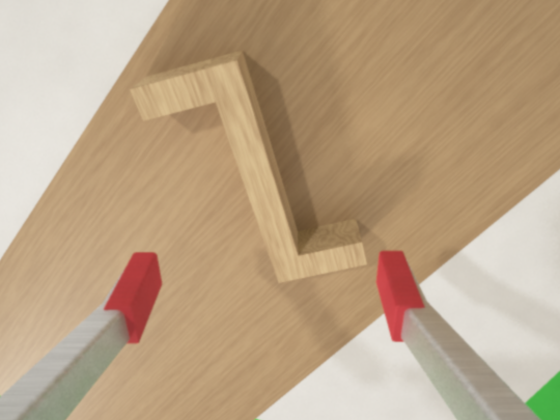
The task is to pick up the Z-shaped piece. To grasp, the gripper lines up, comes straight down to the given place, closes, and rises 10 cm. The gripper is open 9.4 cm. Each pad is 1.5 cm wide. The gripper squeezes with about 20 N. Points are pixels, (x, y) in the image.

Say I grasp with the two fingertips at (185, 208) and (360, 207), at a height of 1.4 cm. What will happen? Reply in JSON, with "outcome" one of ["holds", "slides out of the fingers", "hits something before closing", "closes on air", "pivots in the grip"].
{"outcome": "holds"}
